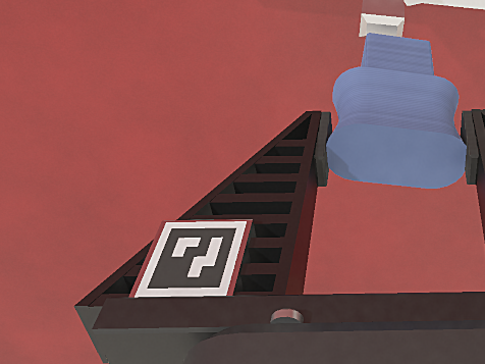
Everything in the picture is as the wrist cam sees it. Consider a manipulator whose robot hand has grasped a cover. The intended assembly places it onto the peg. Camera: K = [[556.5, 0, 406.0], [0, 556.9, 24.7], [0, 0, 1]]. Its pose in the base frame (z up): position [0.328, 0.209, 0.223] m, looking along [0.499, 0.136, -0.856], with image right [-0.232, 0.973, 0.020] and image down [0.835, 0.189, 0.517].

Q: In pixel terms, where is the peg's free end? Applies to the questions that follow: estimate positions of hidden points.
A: (381, 30)

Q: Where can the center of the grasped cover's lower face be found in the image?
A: (395, 55)

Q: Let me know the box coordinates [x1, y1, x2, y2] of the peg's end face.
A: [365, 22, 397, 38]

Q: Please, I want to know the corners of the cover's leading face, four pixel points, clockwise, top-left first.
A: (366, 31), (431, 40), (421, 78), (360, 70)

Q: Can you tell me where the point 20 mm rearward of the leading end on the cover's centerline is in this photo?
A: (396, 97)

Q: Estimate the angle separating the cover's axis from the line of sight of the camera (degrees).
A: 35

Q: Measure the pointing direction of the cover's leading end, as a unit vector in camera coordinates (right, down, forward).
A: [-0.03, -0.52, 0.85]

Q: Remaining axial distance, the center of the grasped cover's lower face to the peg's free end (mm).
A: 11.9 mm

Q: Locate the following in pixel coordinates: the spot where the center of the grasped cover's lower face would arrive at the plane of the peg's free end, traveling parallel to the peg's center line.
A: (394, 34)

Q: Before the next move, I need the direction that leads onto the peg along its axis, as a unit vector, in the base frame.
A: [0.00, 0.00, -1.00]

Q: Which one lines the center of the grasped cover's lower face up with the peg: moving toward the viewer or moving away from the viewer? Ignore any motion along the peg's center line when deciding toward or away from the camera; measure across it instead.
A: toward

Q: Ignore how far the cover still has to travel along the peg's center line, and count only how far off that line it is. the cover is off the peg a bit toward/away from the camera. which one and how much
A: away, 1.5 mm

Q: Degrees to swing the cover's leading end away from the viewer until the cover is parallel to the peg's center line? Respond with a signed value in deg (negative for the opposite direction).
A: 0

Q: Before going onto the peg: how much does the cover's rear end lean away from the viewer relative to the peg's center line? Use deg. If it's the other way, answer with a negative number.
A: 0

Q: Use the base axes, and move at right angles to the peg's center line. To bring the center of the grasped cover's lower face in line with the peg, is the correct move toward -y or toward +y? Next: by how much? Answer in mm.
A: 4.5 mm -y

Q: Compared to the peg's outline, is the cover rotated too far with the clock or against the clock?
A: with

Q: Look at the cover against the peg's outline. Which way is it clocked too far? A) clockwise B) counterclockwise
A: A

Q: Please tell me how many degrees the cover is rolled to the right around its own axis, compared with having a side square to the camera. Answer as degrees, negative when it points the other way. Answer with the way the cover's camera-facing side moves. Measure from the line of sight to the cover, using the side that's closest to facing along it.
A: 11

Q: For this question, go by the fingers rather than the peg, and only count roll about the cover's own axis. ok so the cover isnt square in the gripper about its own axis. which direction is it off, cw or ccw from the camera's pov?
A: cw

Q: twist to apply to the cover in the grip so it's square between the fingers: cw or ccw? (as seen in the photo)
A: ccw

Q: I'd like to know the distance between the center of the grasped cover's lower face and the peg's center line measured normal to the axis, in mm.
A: 4.5
